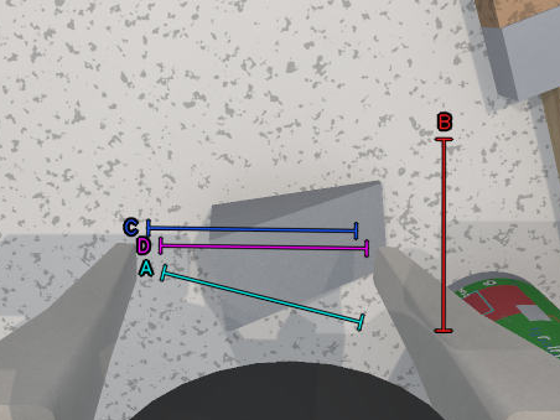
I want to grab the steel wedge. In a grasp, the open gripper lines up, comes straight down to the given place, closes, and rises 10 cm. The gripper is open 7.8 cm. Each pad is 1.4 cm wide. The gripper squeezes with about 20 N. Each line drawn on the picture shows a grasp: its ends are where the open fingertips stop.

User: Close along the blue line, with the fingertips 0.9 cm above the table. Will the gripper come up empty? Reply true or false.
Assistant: true
